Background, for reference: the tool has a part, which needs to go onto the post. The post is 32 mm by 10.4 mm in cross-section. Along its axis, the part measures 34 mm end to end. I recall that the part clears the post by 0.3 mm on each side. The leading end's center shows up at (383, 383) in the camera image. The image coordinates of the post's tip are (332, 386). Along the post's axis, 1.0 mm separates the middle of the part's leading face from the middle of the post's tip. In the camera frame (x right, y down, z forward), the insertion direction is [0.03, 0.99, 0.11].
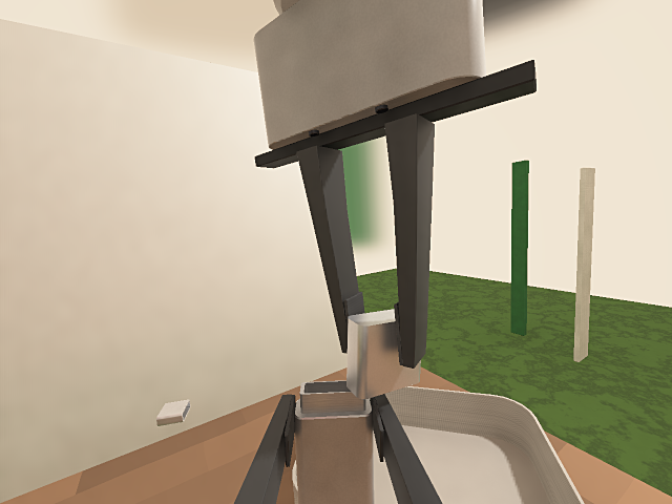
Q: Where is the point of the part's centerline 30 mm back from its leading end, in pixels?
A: (385, 324)
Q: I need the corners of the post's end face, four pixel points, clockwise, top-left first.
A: (301, 382), (363, 379), (366, 391), (299, 394)
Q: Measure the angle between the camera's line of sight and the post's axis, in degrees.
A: 58 degrees
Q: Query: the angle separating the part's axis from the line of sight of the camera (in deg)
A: 60 degrees
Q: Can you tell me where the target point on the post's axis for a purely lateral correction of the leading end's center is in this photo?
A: (332, 384)
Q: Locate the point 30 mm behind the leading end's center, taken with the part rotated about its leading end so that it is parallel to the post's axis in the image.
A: (383, 325)
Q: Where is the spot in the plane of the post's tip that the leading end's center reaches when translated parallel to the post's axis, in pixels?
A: (383, 385)
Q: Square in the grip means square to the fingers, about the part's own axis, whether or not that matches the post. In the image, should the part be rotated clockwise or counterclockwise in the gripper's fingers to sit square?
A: counterclockwise
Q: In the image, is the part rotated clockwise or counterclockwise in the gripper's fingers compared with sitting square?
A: clockwise
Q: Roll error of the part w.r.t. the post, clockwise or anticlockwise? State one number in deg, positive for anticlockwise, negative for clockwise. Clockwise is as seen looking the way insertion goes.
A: 25
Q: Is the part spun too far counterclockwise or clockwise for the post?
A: Counterclockwise
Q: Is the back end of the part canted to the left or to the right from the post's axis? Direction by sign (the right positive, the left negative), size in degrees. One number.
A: 3
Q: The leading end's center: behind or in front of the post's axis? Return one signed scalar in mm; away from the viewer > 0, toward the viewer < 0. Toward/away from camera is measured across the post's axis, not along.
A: 2
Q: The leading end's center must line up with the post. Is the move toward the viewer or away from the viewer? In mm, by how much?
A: Toward, 2 mm
